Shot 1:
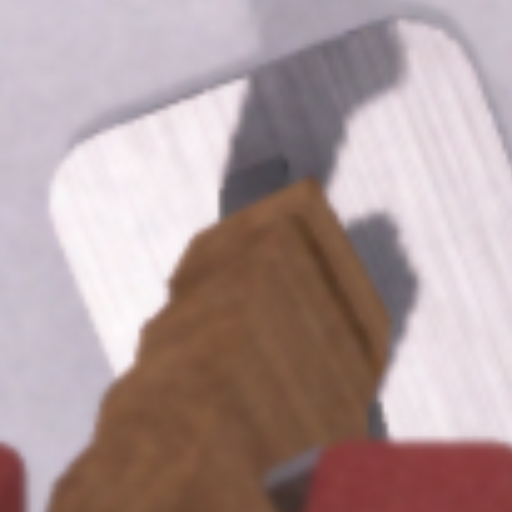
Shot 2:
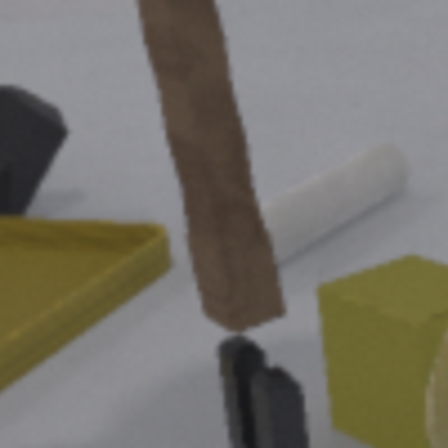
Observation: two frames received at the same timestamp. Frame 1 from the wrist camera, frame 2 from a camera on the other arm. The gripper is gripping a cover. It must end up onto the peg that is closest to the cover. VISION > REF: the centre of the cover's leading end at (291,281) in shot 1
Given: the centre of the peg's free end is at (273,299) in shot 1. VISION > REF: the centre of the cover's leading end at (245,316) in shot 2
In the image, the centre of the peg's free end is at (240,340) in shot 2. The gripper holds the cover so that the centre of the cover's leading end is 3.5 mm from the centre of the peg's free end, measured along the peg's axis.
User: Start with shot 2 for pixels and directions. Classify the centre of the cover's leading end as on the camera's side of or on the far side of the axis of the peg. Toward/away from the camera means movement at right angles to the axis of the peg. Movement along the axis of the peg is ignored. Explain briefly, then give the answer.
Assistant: Leading end at (245,316), peg at (240,340)
Gap along the axis ≈ 3.5 mm
Pushed straight on, it lands at (247,335)
Its miss has a component of 3.8 px away from the camera
Scale that way ≈ 2.19 px/mm
Offset = 3.8 / 2.19 = 1.7 mm
So: Far side

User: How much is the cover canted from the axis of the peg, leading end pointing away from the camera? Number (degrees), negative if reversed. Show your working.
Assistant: If it were straight, the cover would be seen about 70° from end-on
It's seen about 68° from end-on
Its tail end leans 70 - 68 = 2° towards the camera, so its leading end points away from the camera
So: 2

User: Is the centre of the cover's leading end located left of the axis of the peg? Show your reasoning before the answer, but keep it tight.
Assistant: Leading end at (245,316), peg at (240,340)
Gap along the axis ≈ 3.5 mm
Pushed straight on, it lands at (247,335)
Its miss has a component of 8.3 px right
Scale that way ≈ 6.15 px/mm
Offset = 8.3 / 6.15 = 1.3 mm
So: No

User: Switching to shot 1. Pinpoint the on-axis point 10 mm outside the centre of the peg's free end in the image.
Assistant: (274,324)

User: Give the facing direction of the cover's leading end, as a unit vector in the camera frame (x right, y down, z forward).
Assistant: [0.00, -0.20, 0.98]

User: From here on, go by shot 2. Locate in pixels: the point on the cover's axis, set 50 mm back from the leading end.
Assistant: (179,18)

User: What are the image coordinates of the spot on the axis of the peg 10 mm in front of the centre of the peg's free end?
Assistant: (232,283)

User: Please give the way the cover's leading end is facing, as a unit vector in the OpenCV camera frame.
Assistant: [0.15, 0.92, 0.37]

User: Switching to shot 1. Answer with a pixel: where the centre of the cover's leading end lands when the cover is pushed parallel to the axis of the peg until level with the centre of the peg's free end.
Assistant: (290,273)

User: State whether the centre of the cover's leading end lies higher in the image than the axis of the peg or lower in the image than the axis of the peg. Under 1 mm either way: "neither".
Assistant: Higher

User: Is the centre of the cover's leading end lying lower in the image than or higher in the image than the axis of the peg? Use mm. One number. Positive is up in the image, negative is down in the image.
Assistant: 1.8
